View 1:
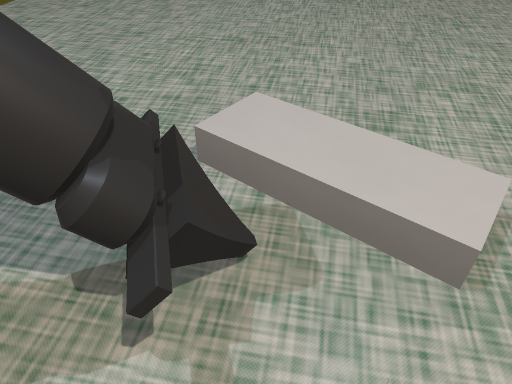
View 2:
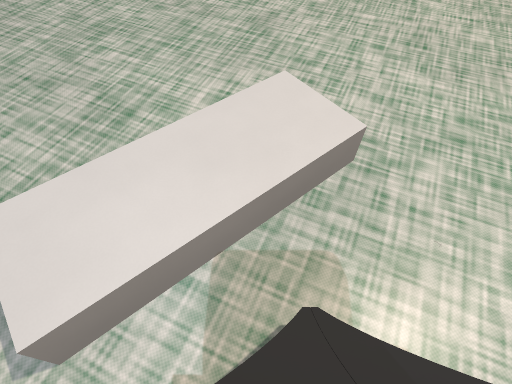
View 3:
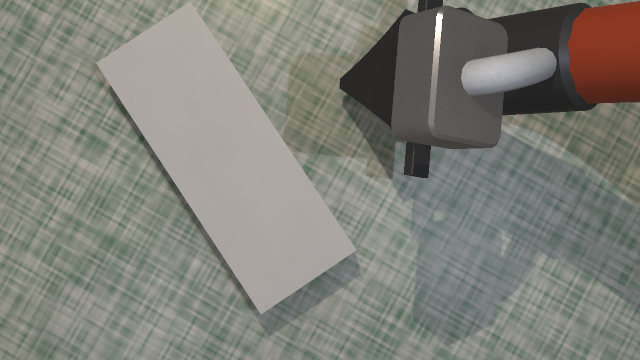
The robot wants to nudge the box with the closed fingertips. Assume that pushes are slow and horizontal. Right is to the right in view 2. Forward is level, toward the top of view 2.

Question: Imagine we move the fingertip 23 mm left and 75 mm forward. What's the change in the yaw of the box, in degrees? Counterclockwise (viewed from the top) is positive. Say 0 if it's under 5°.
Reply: 17
